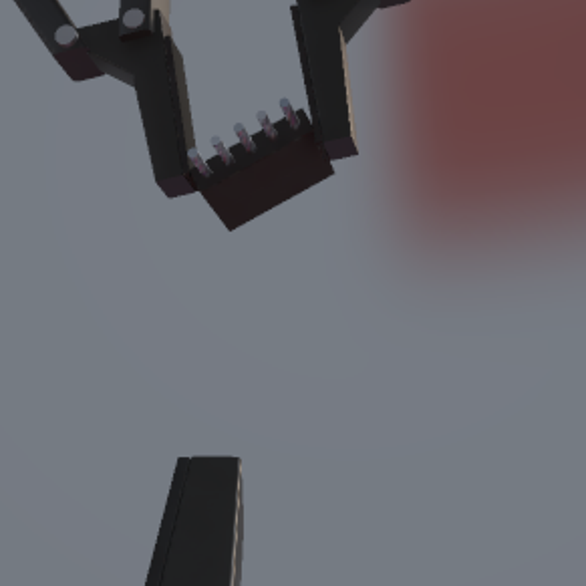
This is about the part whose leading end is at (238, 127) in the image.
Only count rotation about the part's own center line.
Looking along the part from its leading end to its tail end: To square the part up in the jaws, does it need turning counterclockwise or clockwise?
clockwise
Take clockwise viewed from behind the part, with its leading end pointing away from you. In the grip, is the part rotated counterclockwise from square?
no
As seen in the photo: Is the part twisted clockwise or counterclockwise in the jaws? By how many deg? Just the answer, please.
counterclockwise, 17°
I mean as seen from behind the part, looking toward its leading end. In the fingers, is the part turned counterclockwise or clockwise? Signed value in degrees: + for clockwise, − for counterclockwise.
17
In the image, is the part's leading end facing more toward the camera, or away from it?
toward
